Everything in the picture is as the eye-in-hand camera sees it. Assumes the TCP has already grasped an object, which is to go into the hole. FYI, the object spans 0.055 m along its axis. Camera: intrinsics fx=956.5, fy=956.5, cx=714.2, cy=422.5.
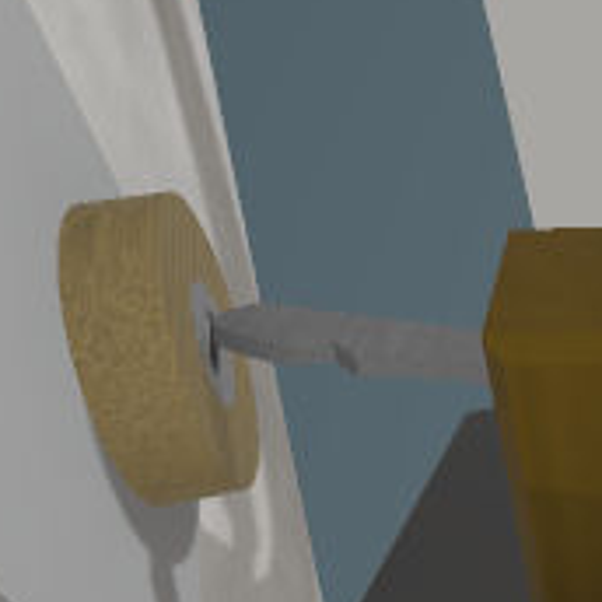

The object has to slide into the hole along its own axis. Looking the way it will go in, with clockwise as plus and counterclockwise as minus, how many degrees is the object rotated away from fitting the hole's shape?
+11.5°

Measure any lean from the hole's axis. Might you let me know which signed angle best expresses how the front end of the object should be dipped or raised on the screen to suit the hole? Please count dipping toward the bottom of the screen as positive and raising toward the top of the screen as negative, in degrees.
+17.0°

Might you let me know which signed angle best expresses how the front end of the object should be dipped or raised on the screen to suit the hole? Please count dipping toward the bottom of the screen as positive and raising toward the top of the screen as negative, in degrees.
+17.0°

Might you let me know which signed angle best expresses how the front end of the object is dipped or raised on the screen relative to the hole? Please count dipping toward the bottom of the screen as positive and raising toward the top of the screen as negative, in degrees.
-17.0°

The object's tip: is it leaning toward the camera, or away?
away

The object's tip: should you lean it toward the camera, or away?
toward

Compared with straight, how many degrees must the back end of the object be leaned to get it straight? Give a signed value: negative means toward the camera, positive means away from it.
+15.4°

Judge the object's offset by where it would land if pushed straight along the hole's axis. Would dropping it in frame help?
Yes

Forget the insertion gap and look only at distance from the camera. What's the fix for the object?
Move it away from the camera.

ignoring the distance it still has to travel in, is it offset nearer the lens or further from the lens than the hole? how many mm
nearer the lens, 4.2 mm
